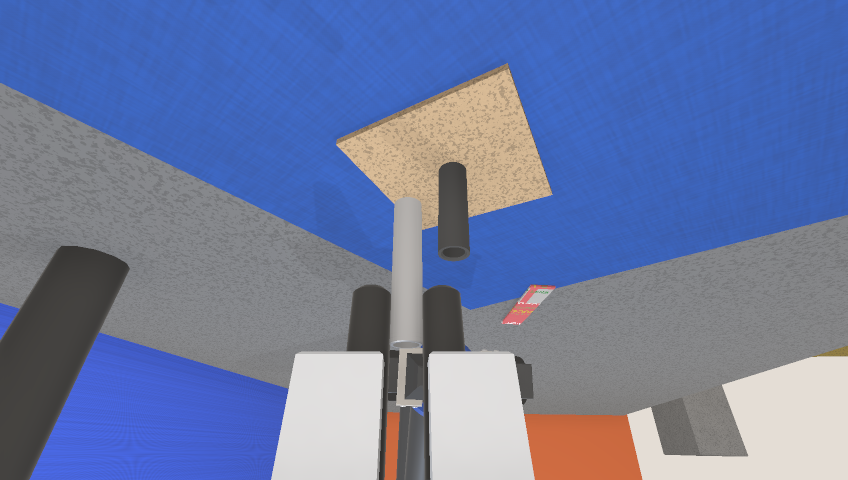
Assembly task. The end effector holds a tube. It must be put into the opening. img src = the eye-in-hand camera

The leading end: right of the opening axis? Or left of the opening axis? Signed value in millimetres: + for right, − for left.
-19

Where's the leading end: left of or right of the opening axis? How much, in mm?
left, 19 mm

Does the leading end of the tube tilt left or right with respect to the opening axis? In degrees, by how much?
left, 2.2°

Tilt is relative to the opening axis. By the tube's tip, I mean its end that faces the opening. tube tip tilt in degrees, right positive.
-2.2

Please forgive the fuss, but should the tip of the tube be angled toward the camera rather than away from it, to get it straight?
No

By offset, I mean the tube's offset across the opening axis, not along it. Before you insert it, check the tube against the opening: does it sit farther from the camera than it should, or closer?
Closer

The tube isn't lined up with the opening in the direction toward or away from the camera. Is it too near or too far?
Too near
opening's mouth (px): [453, 253]
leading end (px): [408, 205]
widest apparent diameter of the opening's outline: 23 px
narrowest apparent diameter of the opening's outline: 11 px
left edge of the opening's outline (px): [442, 253]
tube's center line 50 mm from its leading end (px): [406, 341]
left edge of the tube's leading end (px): [394, 205]
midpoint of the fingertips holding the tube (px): [406, 294]
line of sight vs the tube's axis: 54.9°
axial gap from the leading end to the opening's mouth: 0 mm
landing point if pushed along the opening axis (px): [408, 204]
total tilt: 2.8°
